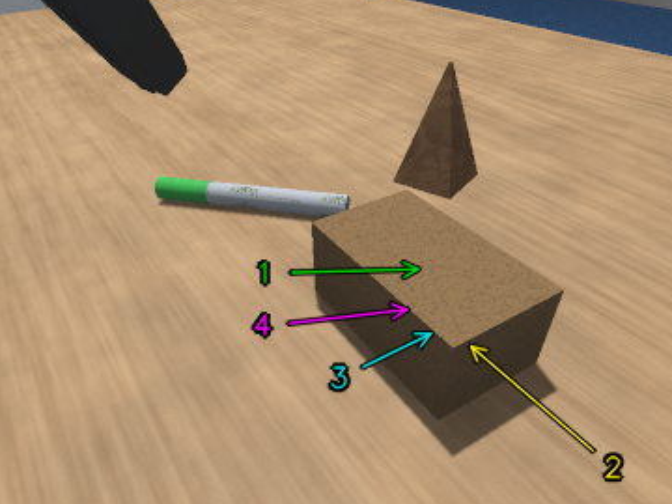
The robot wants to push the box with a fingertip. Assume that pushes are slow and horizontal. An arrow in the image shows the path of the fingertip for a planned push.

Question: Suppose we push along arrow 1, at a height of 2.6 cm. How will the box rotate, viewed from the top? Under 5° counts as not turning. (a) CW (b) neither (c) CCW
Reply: a
